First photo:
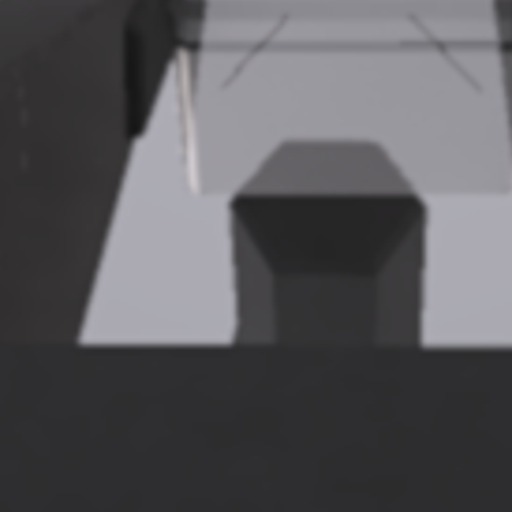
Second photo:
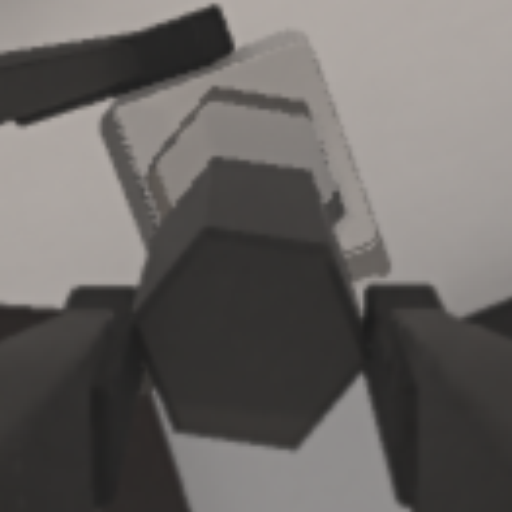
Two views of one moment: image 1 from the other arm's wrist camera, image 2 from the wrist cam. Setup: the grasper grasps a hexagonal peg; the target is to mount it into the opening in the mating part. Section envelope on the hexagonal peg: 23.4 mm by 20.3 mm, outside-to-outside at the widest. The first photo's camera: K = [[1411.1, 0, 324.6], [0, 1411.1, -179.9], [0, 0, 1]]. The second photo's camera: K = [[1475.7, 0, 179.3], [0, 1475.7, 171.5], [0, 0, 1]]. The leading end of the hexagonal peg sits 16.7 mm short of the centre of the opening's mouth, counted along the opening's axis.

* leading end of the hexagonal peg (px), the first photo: (327, 197)
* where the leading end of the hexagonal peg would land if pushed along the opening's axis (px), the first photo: (326, 93)

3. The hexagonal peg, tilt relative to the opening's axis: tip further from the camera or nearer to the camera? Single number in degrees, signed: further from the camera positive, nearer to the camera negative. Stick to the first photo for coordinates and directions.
0
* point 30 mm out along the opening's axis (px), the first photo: (349, 270)
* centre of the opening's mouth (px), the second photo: (245, 196)
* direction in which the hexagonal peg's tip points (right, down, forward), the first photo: [-0.01, -0.84, -0.55]
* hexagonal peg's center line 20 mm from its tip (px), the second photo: (250, 282)
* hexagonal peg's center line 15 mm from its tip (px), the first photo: (328, 282)
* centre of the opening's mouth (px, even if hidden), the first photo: (349, 91)
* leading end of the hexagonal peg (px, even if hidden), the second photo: (249, 242)
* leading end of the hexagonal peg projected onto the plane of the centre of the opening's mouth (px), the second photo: (249, 215)
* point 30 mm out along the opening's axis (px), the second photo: (244, 246)

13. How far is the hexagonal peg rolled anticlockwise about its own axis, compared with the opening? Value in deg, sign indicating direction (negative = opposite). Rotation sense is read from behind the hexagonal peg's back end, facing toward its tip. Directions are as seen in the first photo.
1

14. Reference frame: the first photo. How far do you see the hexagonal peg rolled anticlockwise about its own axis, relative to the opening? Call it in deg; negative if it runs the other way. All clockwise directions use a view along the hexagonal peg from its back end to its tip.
1

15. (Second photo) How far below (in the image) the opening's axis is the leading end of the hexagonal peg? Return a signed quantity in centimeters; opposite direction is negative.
0.3

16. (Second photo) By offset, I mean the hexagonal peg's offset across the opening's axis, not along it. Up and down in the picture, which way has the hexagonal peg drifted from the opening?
Down
